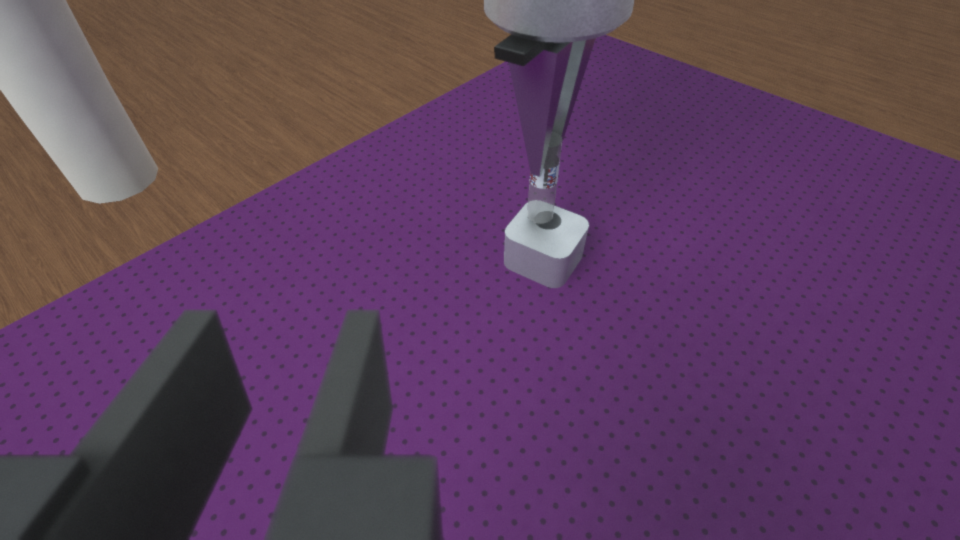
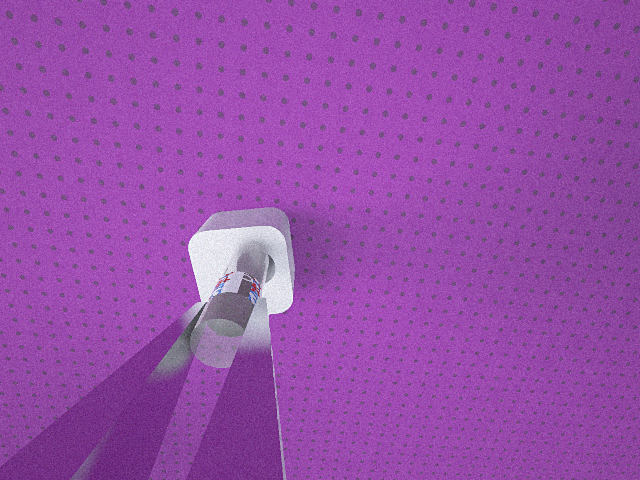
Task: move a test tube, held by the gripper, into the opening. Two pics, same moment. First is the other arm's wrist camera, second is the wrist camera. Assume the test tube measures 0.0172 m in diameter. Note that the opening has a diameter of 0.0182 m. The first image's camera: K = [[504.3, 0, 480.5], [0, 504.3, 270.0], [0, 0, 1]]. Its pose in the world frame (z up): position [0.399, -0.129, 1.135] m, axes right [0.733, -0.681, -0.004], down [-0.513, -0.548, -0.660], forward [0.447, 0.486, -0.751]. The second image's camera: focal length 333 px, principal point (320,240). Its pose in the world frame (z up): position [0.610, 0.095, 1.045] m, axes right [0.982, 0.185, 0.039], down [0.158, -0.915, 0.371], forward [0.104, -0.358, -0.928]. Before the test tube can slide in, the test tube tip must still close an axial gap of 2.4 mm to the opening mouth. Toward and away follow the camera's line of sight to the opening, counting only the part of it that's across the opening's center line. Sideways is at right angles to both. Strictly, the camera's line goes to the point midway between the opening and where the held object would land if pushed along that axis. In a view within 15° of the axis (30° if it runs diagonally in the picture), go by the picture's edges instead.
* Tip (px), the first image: (539,215)
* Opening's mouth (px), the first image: (547,220)
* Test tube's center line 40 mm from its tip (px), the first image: (544,166)
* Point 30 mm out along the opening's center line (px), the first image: (552,184)
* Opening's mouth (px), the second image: (256,267)
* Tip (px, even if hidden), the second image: (250,259)
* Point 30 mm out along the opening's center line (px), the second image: (245,303)
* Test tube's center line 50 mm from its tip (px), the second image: (227,325)
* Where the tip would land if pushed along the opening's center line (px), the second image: (250,257)
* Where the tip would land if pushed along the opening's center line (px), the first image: (539,218)
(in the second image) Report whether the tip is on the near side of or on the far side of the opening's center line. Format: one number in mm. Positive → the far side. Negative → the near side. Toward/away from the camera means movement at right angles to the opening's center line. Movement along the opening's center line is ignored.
-4.3
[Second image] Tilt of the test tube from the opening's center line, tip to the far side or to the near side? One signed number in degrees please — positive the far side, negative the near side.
1.2
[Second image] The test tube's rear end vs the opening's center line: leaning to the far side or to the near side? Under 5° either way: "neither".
neither
